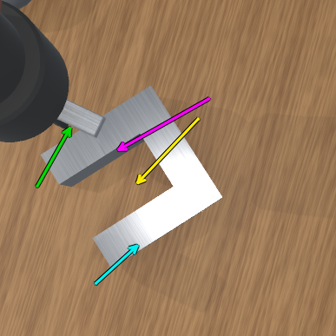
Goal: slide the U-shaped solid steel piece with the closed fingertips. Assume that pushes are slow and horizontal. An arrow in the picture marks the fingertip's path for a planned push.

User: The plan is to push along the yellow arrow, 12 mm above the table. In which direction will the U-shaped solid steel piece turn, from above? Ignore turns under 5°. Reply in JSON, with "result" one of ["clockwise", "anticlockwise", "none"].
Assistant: {"result": "none"}
